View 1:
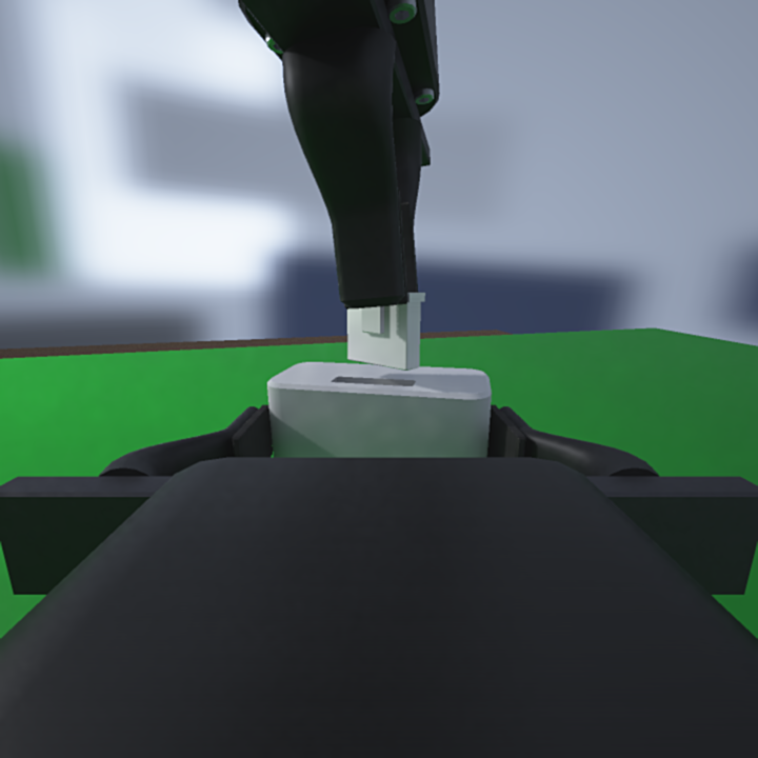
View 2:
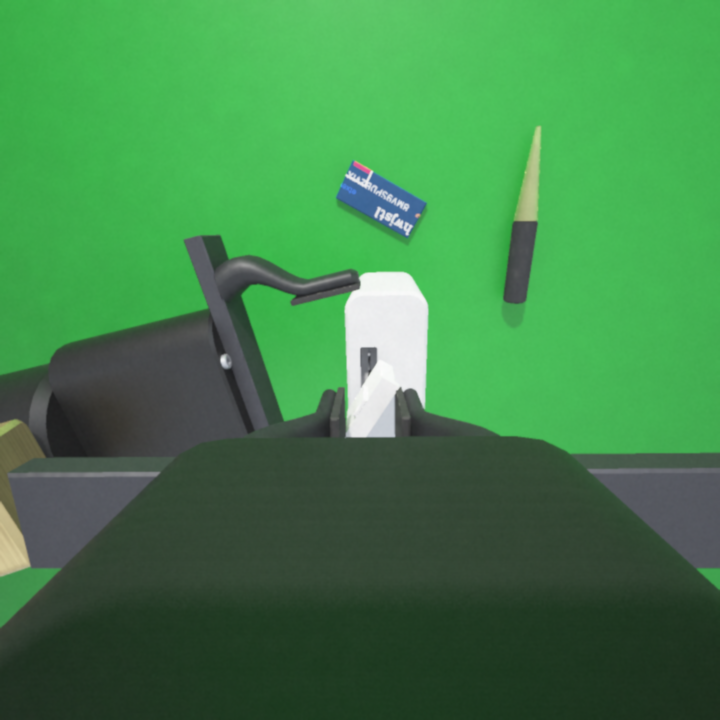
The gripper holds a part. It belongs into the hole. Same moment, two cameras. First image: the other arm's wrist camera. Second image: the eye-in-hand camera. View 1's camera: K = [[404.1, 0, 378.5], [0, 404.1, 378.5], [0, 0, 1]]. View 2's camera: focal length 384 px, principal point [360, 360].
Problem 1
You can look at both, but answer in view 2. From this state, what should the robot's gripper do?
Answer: Swing the part's back end 2° left, pivoting on its leading end. Roll it 32° counterclockwise, as seen from its back end. Shift the part 0.5 mm left and 2.2 mm to the near side. Then guide it straight in.
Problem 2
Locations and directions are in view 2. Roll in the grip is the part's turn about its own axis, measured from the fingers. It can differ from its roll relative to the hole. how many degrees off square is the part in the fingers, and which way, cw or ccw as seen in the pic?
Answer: 31° cw
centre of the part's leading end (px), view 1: [381, 363]
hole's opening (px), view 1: [373, 381]
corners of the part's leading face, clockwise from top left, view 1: [347, 359], [361, 357], [420, 367], [406, 371]
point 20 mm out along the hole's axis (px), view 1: [372, 301]
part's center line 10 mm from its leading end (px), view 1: [381, 323]
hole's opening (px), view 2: [369, 377]
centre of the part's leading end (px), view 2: [369, 388]
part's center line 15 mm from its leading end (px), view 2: [370, 409]
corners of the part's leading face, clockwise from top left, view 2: [379, 359], [393, 366], [360, 417], [347, 410]
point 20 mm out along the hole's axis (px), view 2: [366, 403]
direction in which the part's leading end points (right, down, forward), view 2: [0.02, -0.32, 0.95]
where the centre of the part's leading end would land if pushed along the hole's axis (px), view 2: [370, 383]
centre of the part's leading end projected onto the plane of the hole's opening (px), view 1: [381, 381]
